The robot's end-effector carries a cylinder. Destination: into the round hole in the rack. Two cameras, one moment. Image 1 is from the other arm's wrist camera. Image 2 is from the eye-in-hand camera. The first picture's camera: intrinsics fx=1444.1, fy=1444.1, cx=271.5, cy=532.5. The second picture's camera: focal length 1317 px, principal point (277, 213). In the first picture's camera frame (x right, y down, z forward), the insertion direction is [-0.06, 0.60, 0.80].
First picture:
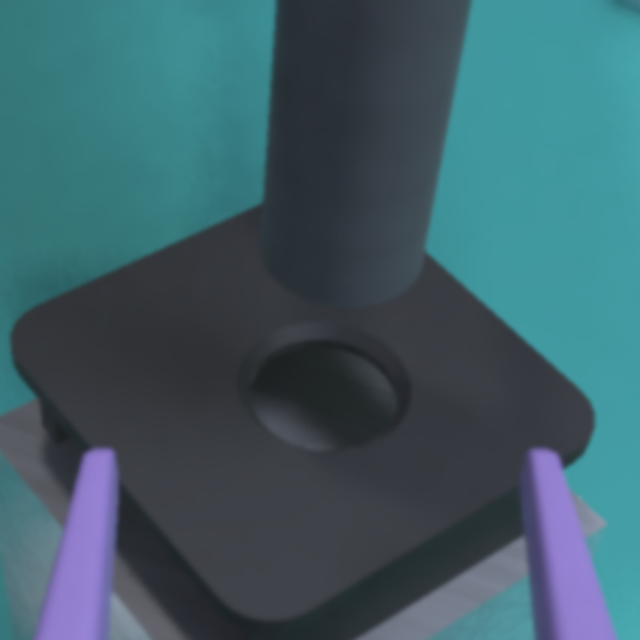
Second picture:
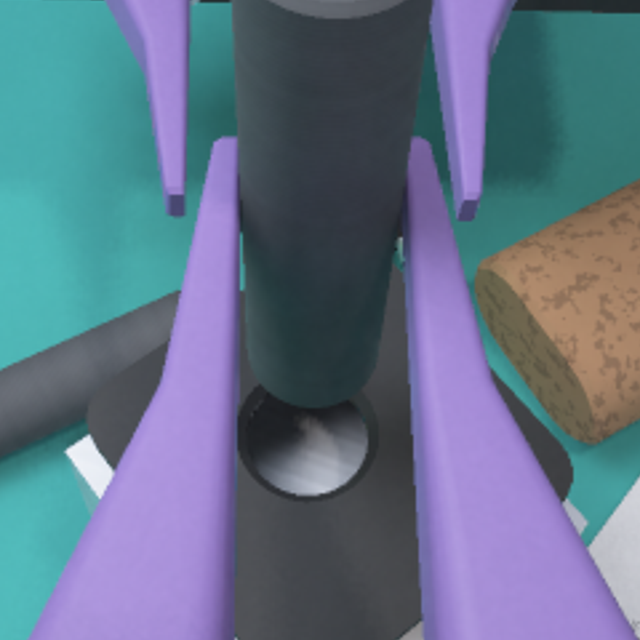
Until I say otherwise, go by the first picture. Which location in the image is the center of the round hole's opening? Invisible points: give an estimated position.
(324, 384)

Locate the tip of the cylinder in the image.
(340, 255)

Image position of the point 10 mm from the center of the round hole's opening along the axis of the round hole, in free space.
(334, 308)

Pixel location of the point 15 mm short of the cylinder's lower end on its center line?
(359, 106)

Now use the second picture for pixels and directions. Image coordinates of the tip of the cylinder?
(312, 349)

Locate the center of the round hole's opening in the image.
(307, 432)

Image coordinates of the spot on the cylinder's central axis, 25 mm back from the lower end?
(319, 228)

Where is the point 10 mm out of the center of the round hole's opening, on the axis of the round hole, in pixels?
(309, 398)

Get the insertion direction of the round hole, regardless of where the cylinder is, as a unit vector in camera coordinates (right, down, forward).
[0.00, 0.52, 0.86]

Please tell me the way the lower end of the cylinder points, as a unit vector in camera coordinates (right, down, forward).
[0.00, 0.52, 0.86]

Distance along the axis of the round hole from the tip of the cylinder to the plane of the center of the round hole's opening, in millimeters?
18.1 mm

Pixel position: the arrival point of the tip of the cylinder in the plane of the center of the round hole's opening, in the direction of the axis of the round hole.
(309, 416)

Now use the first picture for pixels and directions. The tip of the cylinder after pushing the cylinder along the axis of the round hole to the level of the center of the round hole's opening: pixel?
(322, 400)

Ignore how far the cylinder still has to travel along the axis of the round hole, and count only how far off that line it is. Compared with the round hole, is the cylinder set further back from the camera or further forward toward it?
Further forward

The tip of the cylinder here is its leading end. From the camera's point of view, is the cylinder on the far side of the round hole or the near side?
The near side
